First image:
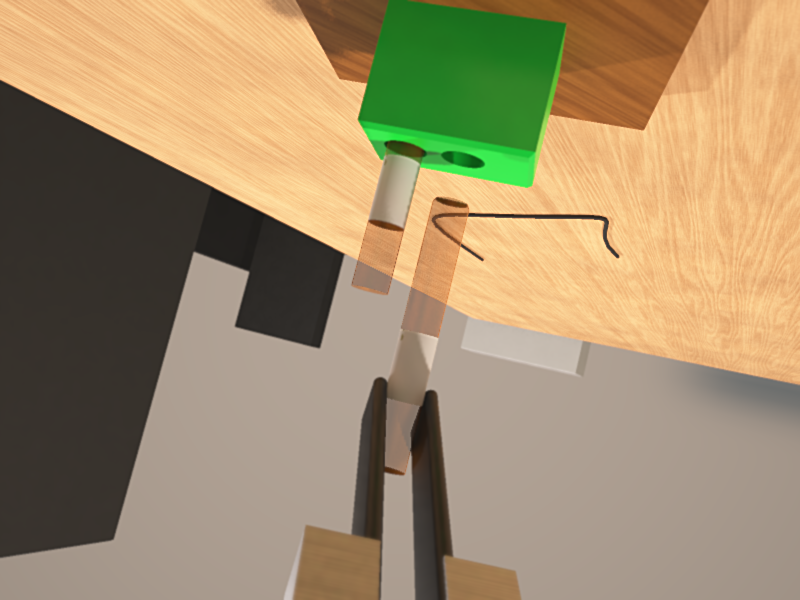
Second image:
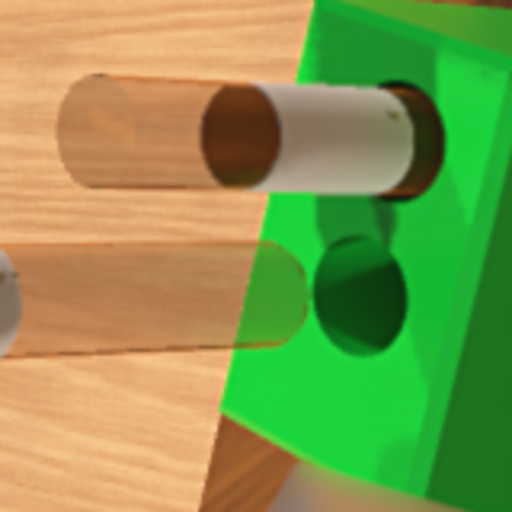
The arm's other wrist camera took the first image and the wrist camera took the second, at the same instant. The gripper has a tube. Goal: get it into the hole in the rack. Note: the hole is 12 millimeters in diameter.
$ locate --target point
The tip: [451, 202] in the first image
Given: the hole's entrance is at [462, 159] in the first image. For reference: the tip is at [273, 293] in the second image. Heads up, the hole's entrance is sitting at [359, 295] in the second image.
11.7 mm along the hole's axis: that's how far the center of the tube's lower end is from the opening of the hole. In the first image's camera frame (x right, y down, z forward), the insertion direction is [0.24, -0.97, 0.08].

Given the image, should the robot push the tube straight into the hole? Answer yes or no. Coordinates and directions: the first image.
Yes. It's lined up and straight, so slide it straight in.
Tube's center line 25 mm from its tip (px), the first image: [429, 293]
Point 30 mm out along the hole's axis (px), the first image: [435, 268]
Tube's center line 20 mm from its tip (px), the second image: [118, 298]
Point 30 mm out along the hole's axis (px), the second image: [135, 301]
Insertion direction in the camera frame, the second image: [0.83, 0.07, 0.56]
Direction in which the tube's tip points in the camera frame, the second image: [0.83, 0.07, 0.56]
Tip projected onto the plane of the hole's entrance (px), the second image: [356, 291]
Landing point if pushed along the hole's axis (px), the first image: [462, 160]
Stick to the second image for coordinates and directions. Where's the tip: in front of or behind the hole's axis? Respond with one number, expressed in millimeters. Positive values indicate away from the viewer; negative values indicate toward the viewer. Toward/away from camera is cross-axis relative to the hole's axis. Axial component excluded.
0
